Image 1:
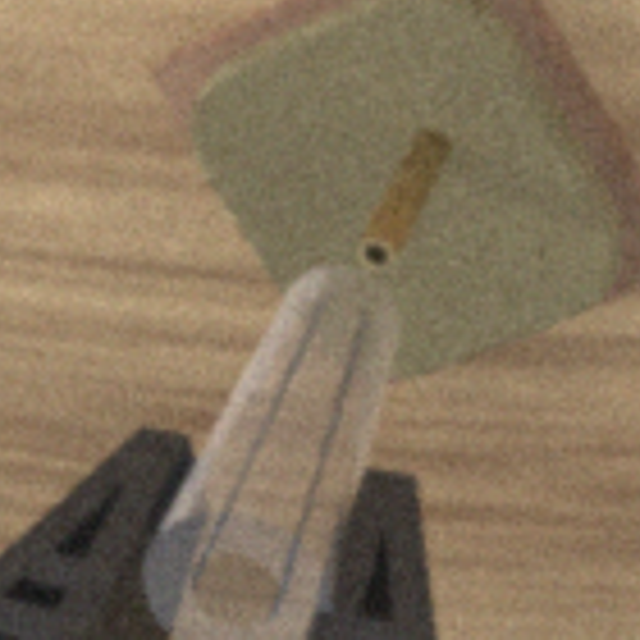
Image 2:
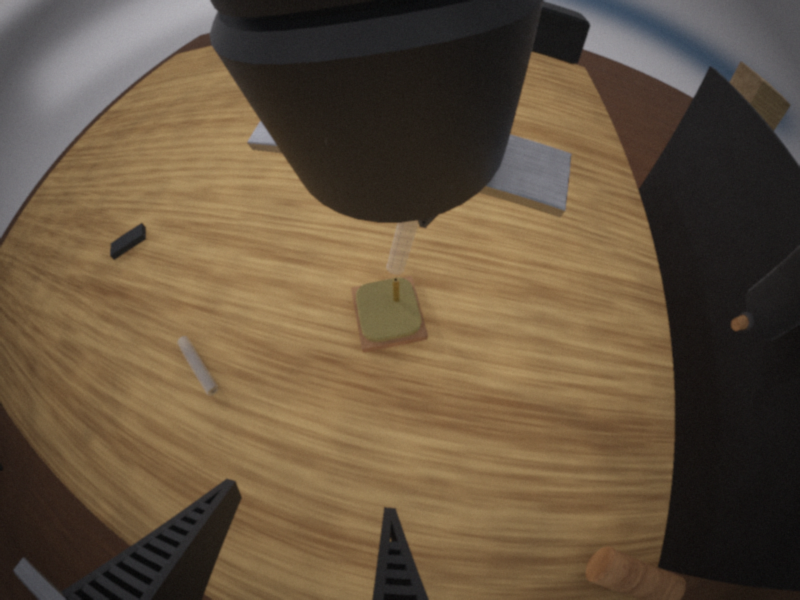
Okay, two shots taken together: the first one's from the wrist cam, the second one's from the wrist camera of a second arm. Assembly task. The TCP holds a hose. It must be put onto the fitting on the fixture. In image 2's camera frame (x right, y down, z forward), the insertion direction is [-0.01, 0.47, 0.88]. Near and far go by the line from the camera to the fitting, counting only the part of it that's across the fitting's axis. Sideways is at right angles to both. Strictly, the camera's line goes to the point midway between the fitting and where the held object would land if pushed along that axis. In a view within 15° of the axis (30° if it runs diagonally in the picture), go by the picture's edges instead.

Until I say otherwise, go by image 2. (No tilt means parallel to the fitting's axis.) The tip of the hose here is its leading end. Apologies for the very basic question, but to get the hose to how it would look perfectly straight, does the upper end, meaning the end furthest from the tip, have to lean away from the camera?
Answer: No

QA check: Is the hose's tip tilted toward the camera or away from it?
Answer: The tip is tilted 10° toward the camera.

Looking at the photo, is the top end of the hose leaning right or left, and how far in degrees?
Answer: Right, 12°
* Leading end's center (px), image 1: (340, 320)
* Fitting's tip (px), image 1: (376, 255)
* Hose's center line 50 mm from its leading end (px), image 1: (242, 575)
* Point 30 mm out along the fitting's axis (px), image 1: (287, 430)
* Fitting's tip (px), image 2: (395, 279)
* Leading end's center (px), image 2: (395, 268)
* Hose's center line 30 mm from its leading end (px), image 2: (406, 229)
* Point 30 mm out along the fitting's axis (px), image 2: (395, 250)
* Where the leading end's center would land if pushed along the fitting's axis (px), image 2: (395, 279)
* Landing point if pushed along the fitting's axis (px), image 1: (374, 254)

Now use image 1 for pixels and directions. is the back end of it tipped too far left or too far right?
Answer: right
